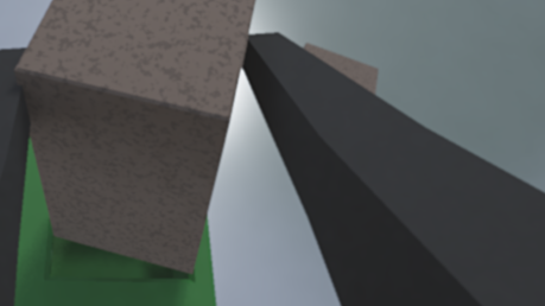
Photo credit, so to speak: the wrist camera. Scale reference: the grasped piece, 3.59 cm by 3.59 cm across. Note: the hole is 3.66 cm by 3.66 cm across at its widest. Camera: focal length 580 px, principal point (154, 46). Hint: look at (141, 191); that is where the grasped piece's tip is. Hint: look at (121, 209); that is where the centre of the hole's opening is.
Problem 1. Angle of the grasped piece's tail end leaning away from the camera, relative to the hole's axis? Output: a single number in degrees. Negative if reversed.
-2
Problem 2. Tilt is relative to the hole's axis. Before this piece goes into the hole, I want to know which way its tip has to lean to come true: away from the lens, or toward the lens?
Toward the lens
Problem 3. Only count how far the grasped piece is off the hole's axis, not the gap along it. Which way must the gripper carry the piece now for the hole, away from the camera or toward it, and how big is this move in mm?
Toward the camera, 1.4 mm.
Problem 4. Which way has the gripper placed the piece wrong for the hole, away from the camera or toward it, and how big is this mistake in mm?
Away from the camera, 1.4 mm.
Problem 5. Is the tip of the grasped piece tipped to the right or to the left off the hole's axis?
right
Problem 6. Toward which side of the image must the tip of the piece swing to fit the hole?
Left
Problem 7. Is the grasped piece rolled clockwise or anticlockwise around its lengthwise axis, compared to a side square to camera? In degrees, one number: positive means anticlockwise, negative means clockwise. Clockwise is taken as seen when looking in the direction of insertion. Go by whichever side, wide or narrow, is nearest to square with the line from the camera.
-13
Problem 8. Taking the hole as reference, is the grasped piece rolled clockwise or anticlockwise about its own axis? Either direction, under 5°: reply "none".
clockwise
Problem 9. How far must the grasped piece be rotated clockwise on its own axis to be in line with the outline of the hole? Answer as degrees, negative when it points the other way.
-17
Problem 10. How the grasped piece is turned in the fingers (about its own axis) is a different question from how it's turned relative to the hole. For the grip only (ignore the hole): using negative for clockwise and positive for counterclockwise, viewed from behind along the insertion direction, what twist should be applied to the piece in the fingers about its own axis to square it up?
21°
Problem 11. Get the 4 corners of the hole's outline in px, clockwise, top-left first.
(60, 149), (180, 155), (189, 277), (49, 274)
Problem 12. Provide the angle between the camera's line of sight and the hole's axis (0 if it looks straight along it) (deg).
26
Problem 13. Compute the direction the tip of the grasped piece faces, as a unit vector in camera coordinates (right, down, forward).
[-0.04, 0.65, 0.76]
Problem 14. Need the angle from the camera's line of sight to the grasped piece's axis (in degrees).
26
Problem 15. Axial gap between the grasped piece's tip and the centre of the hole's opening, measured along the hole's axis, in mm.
11.1 mm
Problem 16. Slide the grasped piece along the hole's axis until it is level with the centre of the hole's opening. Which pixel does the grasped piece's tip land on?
(136, 209)
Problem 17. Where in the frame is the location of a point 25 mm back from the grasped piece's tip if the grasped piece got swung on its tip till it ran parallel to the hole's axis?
(155, 142)
